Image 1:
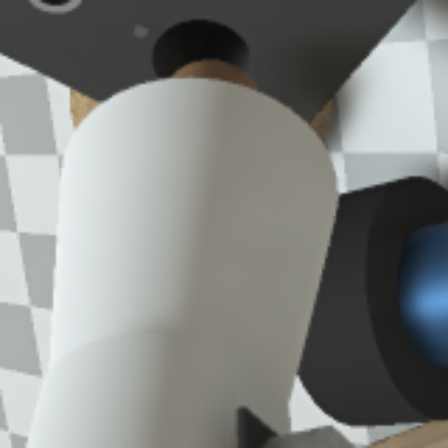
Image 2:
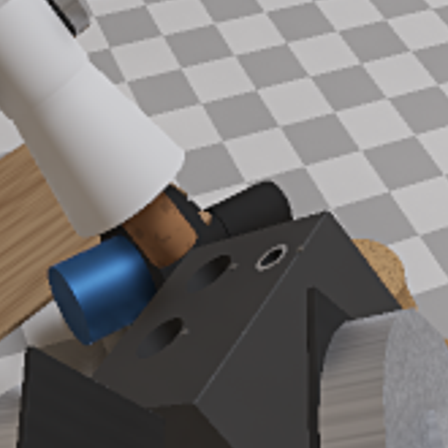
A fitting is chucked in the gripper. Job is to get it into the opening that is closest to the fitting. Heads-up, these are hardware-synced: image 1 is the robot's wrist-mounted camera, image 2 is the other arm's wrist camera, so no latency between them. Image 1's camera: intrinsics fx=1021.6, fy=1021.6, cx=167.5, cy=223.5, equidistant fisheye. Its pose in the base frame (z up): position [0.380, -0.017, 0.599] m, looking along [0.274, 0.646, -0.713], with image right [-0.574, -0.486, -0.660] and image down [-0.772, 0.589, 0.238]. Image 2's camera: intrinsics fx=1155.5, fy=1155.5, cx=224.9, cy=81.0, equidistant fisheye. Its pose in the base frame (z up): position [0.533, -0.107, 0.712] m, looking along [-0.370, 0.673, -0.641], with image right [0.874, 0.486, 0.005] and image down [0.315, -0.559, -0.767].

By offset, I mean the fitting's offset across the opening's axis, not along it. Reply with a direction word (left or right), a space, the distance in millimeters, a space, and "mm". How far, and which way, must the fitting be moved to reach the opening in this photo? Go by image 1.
left 2.2 mm
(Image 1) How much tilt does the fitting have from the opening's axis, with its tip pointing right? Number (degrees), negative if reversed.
1
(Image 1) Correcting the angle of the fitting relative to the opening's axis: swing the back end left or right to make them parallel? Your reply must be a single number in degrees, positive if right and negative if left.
1
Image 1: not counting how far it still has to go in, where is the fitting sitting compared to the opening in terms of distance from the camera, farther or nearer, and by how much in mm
nearer, 1.4 mm
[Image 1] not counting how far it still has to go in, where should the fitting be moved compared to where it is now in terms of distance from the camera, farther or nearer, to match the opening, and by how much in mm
farther, 1.4 mm
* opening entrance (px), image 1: (201, 61)
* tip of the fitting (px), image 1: (212, 99)
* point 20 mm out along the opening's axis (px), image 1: (190, 149)
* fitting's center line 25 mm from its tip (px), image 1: (194, 222)
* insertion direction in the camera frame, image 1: [0.10, -0.70, 0.71]
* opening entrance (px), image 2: (208, 273)
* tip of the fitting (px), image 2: (176, 250)
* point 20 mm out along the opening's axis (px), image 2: (161, 215)
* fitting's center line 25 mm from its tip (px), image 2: (117, 176)
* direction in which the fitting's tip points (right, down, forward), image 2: [0.57, 0.78, 0.26]
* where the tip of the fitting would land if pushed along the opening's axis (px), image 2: (200, 280)
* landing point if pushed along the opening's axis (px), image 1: (217, 55)
